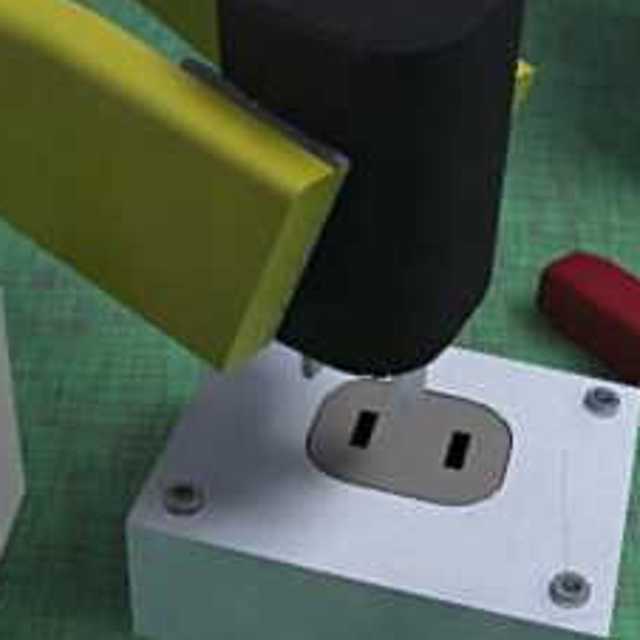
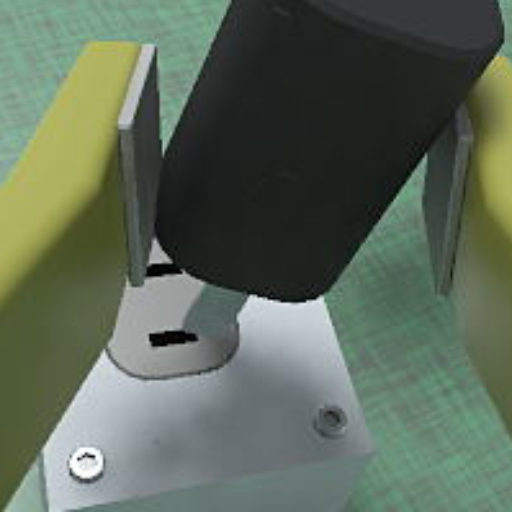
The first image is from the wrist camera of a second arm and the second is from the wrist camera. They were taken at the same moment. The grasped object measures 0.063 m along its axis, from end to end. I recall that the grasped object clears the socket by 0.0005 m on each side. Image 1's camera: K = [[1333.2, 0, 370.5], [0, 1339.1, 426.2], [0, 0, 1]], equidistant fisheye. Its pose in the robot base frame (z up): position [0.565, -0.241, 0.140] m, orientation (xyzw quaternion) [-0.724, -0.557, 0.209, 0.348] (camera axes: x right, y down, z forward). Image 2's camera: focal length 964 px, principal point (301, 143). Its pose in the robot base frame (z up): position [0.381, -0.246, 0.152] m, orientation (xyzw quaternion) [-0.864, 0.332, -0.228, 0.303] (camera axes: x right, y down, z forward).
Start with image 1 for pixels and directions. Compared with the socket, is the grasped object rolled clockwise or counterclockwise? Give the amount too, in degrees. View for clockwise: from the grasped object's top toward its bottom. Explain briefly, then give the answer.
Across its bottom, its midline runs from (315, 361) to (412, 408)
Matched to the socket, that would run from (308, 372) to (418, 395)
So it's rolled about 17° clockwise
Final answer: 17° clockwise
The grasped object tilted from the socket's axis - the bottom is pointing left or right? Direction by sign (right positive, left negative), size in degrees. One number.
3
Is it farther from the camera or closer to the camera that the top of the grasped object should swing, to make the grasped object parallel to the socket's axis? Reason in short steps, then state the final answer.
Bottom at (363, 384)
50 mm back along its center line: (371, 61)
If it were straight, that would be at (403, 15)
The difference has a component of 41.2 px closer to the camera
At about 4.27 px/mm, that's 41.2 / 4.27 = 9.6 mm
Its top leans asin(9.6 / 50) = 11° that way, so its bottom points farther from the camera
Final answer: Farther
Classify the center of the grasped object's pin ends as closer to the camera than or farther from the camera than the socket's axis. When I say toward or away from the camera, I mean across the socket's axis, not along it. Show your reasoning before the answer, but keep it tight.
Image 1: bottom at (363, 384), socket at (410, 439)
Image 2: bottom at (204, 296), socket at (165, 302)
Let g be the gap along the axis, d the offset away from image 1's camera, and s the offset to the right in image 1
s ≈ -6.9 mm
In image 1 it looks 6.0 mm out along the axis: 0.74 g + 0.67 d + 0.02 s = 6.0
In image 2 it looks 5.5 mm across the axis (right is positive): -0.89 d - 0.45 s = 5.5
Solving: g = 10.7 mm, d = -2.7 mm
Final answer: Closer
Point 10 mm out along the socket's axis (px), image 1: (418, 381)
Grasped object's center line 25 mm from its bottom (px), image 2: (265, 188)
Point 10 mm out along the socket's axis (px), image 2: (172, 265)
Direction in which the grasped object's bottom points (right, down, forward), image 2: [-0.38, 0.66, 0.65]
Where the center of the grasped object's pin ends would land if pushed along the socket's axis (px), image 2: (196, 334)
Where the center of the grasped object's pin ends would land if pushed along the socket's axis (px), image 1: (356, 446)
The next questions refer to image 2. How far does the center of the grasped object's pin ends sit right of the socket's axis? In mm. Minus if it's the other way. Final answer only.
5.6
